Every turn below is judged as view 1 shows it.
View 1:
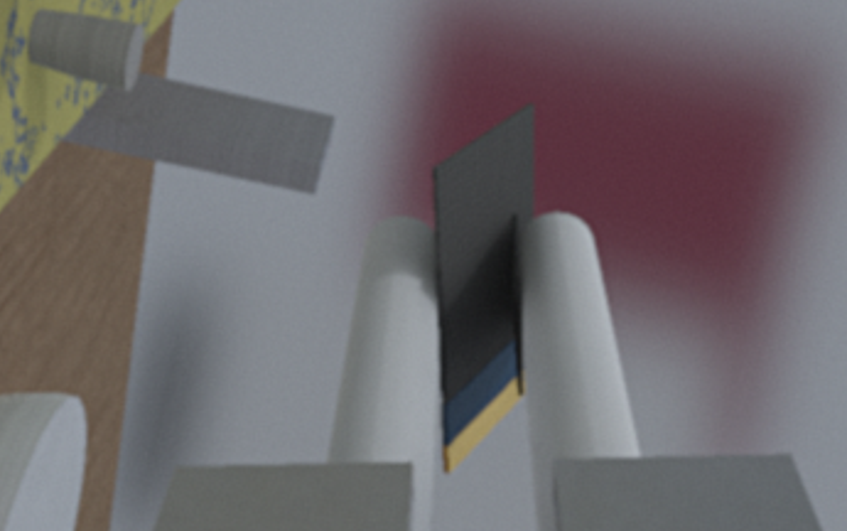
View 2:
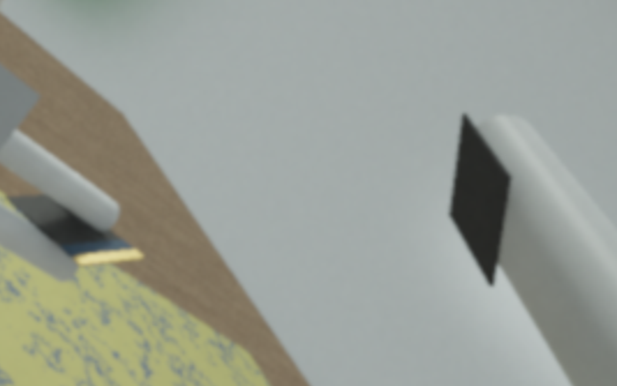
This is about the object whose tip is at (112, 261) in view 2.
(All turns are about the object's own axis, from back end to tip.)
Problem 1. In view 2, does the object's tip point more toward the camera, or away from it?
Toward
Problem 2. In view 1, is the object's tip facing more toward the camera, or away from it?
Away
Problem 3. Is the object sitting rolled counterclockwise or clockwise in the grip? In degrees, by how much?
30 degrees clockwise
